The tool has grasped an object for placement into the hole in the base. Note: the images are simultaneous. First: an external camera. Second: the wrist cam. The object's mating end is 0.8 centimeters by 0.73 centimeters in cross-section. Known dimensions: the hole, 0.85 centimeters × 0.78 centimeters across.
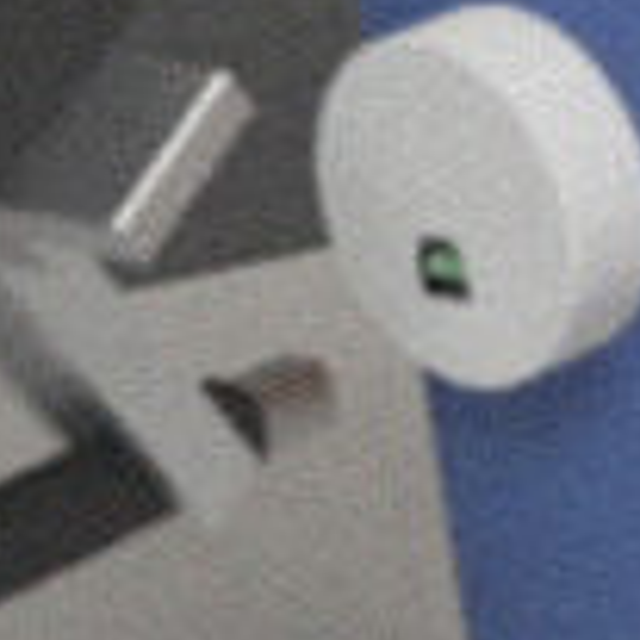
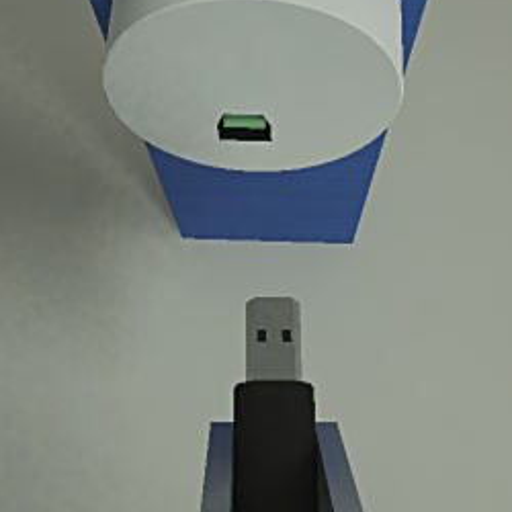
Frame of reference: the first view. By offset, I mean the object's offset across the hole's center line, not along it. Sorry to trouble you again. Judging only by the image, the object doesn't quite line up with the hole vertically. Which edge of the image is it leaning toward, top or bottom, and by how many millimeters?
Bottom, 6 mm
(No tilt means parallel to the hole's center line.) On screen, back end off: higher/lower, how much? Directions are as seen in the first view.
Lower, 1.7°
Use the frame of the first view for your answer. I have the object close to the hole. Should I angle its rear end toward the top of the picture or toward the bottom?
Top
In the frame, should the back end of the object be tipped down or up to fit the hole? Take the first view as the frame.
up
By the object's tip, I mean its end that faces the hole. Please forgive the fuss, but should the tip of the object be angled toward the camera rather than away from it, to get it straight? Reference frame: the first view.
Yes
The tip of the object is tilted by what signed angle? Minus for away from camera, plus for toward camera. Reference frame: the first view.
-2.5°
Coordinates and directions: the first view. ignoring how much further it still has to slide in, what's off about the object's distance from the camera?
it's too close
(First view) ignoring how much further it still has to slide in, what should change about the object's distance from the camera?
make it farther
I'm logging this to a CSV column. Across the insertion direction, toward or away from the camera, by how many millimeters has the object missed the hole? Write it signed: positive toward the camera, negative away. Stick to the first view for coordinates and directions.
3
